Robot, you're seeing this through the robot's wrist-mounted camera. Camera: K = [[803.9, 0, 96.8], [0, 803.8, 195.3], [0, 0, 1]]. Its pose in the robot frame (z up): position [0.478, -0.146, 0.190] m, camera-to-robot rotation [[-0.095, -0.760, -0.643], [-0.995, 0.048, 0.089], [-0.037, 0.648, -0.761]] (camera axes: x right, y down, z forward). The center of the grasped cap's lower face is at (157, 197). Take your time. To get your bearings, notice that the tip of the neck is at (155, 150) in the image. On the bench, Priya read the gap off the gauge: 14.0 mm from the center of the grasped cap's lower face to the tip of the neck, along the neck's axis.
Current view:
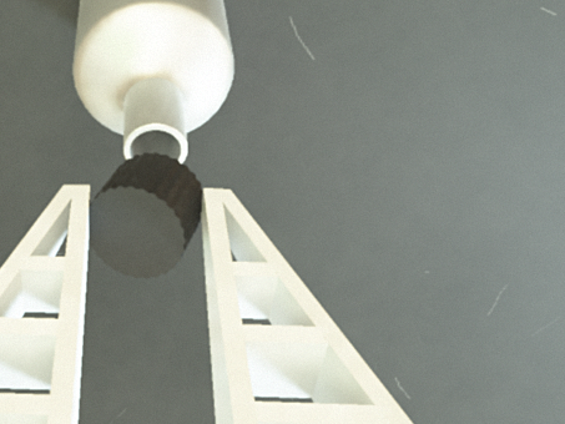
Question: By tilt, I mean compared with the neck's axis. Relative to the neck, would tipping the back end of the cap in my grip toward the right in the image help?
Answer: Yes
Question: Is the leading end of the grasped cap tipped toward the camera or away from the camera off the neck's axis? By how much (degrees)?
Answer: away, 12°
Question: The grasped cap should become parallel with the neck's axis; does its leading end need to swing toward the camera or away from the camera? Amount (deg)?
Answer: toward, 12°
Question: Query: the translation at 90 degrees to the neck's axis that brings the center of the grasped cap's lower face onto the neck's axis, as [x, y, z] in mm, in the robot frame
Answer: [0.0, 0.1, 0.0]
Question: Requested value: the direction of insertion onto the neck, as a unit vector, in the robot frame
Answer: [0.00, 0.00, -1.00]
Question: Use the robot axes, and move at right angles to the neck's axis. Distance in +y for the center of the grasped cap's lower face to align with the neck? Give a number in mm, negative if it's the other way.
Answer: 0.1
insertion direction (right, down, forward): [0.04, -0.65, 0.76]
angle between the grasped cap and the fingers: 22°
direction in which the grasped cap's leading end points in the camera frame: [0.36, -0.46, 0.81]
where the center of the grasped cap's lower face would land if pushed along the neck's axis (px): (156, 150)
